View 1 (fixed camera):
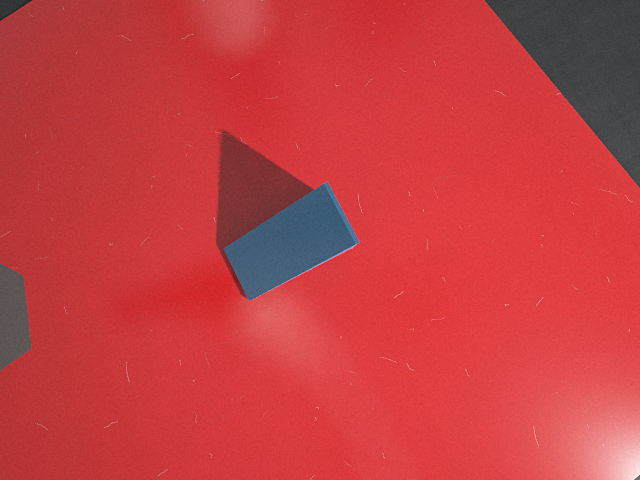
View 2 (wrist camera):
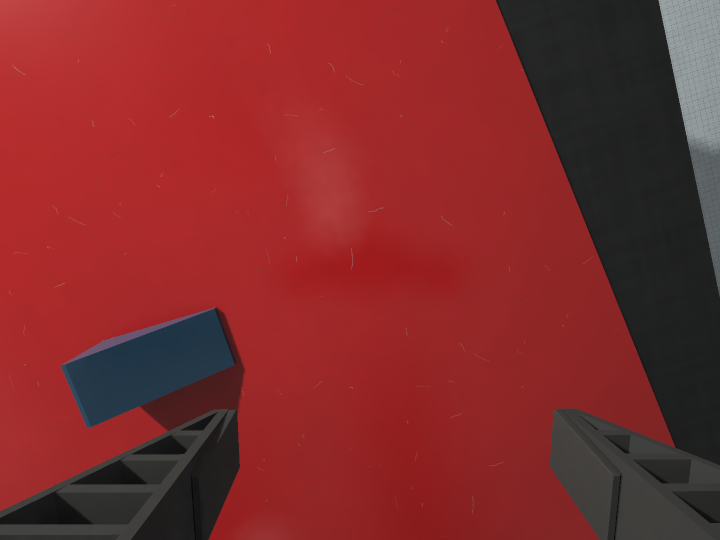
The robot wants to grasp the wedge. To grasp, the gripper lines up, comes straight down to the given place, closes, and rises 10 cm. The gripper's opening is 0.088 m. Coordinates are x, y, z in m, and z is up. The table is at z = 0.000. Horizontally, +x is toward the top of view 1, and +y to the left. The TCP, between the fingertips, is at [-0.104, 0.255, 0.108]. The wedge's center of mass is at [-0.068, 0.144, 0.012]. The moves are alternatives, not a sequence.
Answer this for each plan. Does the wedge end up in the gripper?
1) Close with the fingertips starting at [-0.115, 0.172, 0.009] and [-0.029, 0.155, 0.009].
No
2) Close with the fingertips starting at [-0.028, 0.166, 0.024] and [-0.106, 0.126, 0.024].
Yes
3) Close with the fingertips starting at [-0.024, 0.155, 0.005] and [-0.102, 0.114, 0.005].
Yes
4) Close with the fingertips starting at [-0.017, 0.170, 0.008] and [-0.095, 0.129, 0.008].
Yes
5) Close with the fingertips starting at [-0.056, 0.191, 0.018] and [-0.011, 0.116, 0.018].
No
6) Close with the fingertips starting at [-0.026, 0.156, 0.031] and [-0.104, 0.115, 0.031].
Yes
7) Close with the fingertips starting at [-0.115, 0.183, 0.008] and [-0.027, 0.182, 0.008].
No
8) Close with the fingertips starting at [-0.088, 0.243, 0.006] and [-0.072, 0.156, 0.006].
No
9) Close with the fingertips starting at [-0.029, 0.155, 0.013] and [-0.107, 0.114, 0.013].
Yes
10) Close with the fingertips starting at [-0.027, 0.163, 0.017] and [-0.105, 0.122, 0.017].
Yes
